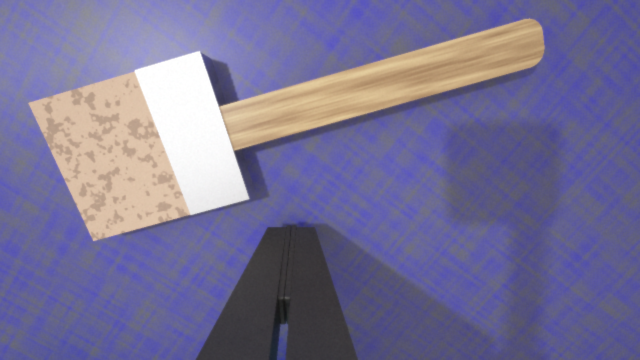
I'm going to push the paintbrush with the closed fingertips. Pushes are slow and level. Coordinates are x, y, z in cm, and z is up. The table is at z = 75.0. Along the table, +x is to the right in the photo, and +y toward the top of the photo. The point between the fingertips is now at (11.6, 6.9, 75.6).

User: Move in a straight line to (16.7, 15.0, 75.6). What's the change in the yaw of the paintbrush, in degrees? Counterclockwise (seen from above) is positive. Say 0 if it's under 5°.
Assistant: 14

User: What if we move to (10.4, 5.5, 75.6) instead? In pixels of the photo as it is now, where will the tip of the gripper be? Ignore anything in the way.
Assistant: (268, 264)

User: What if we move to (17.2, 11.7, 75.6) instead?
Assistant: (421, 131)
